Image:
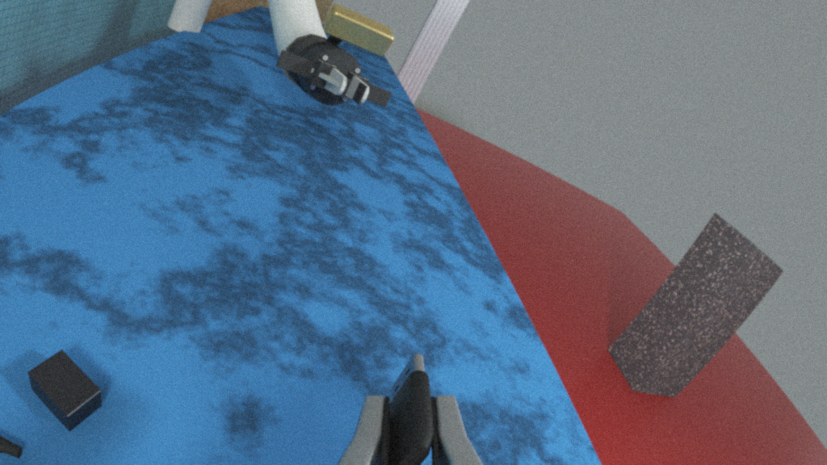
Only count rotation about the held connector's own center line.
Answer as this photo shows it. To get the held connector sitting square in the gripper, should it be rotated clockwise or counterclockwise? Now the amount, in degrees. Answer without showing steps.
counterclockwise, 28°

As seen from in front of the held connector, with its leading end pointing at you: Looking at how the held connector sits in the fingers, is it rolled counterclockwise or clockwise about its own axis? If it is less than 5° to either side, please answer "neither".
counterclockwise
